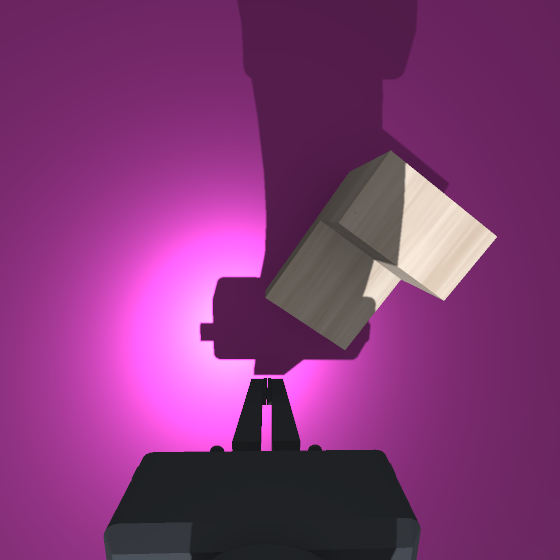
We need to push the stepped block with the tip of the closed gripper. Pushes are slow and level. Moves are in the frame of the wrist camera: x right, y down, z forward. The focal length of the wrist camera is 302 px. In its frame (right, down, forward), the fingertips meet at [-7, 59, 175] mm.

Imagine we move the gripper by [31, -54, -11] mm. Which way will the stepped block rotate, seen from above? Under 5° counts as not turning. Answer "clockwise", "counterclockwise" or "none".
none

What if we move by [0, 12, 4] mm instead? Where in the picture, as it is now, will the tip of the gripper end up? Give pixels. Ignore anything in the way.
[267, 400]

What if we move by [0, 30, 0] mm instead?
[267, 433]
